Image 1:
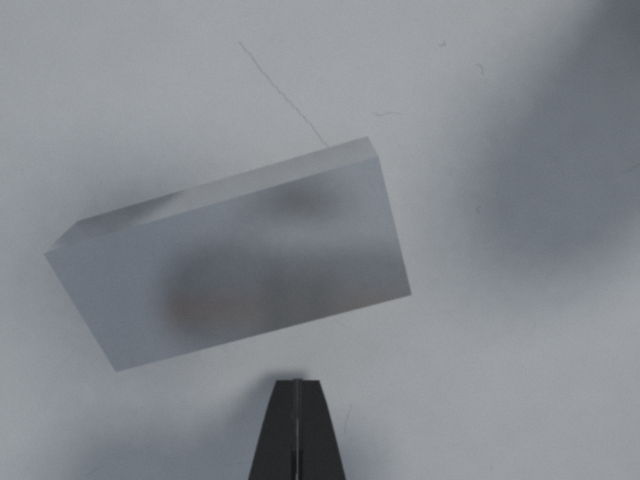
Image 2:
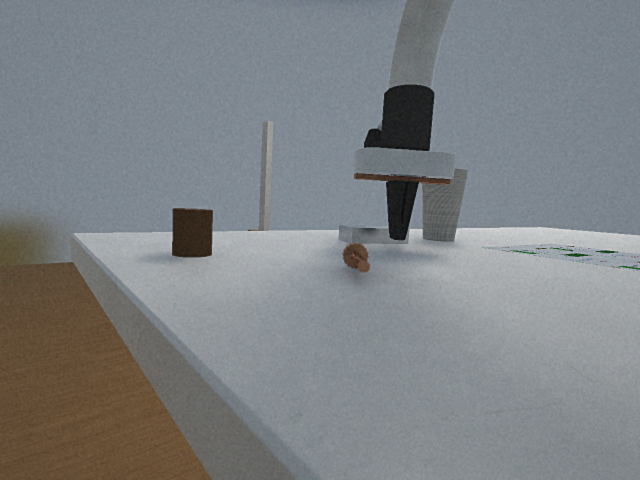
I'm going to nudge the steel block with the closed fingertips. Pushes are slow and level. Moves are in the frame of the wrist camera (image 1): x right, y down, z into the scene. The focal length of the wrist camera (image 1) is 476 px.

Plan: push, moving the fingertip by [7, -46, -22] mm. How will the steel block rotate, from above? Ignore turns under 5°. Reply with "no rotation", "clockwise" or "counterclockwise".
counterclockwise

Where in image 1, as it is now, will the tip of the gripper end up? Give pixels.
[320, 254]

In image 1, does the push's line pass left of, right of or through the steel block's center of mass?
Right of it

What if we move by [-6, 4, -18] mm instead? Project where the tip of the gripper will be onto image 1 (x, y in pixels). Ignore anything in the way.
[271, 438]
